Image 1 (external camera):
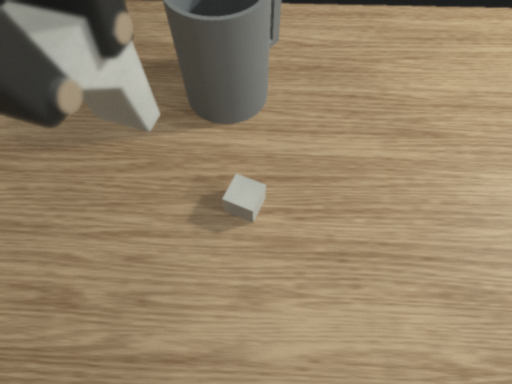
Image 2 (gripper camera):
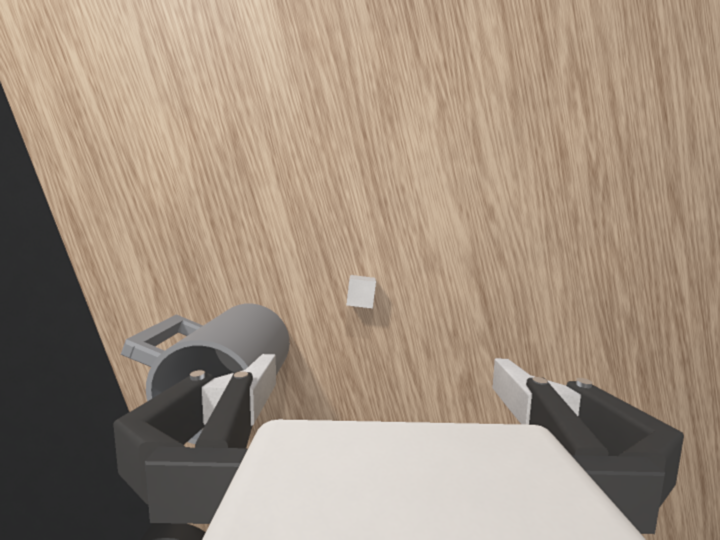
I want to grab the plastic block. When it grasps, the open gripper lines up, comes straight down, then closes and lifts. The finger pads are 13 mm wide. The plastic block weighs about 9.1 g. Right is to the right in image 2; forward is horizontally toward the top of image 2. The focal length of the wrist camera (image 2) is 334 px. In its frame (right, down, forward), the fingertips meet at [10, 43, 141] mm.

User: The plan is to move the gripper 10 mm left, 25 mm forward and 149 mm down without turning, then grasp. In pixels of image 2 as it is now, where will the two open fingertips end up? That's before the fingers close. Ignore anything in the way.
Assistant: [307, 265] and [415, 266]

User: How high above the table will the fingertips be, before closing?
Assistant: 12 mm

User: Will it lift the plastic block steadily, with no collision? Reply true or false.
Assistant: false

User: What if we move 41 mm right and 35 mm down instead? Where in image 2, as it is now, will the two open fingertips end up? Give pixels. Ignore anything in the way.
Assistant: [370, 340] and [545, 344]

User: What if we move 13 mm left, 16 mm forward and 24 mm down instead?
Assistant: [260, 317] and [449, 320]

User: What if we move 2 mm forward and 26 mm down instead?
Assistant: [288, 343] and [473, 347]

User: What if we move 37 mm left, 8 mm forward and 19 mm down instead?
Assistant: [209, 335] and [402, 339]
